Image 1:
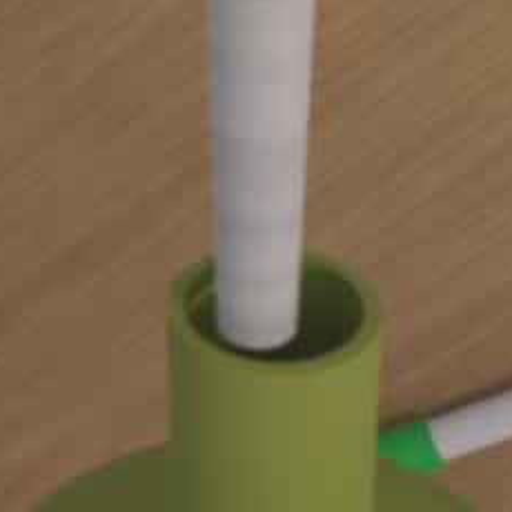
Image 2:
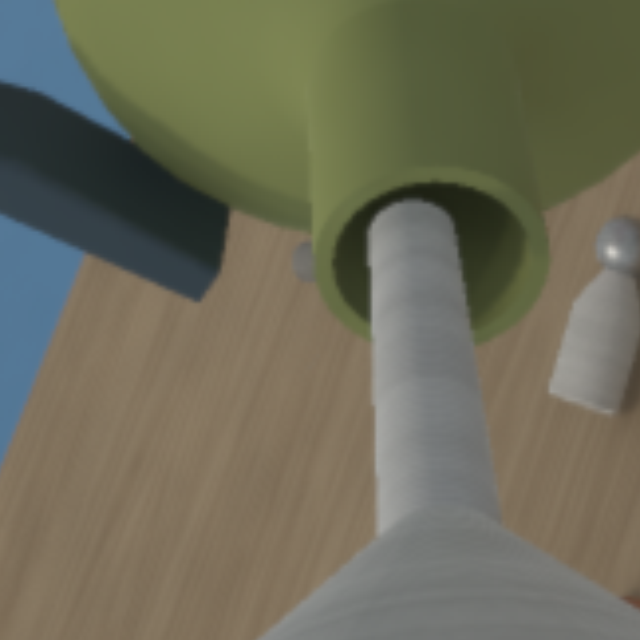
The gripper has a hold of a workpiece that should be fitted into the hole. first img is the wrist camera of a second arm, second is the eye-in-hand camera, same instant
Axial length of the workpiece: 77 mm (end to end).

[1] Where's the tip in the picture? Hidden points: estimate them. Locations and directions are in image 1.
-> (256, 323)
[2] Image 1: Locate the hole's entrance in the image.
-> (273, 304)
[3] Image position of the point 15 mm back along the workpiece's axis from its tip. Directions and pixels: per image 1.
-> (258, 157)
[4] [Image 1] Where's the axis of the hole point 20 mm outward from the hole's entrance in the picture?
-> (276, 84)
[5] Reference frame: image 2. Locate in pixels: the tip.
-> (412, 235)
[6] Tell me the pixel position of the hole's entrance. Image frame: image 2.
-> (431, 262)
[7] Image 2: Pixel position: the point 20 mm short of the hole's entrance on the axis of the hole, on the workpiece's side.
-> (454, 464)
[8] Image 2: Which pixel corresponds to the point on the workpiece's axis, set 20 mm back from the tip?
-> (431, 435)
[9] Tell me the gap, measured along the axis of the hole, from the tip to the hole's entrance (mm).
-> 0.2
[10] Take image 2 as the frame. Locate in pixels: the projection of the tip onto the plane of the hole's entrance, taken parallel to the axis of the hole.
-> (412, 233)
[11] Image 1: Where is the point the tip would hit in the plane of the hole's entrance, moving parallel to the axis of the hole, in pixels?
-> (256, 324)
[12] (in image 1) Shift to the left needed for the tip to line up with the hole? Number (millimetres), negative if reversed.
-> -1.3
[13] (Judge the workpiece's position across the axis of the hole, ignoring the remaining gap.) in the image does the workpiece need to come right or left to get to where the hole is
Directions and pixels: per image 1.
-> right
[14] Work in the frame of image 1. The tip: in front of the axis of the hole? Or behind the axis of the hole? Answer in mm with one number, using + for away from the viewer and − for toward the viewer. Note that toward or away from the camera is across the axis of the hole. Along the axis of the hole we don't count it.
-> -2.8
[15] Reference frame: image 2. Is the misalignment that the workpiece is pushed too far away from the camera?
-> No
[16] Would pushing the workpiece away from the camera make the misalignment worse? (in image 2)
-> No
